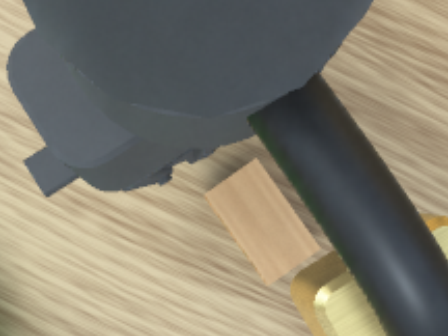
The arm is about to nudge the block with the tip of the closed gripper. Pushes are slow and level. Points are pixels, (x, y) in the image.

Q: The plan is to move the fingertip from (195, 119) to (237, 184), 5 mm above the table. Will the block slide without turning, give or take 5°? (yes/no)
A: yes

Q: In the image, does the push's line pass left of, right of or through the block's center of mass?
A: Through it

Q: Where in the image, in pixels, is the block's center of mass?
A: (261, 222)
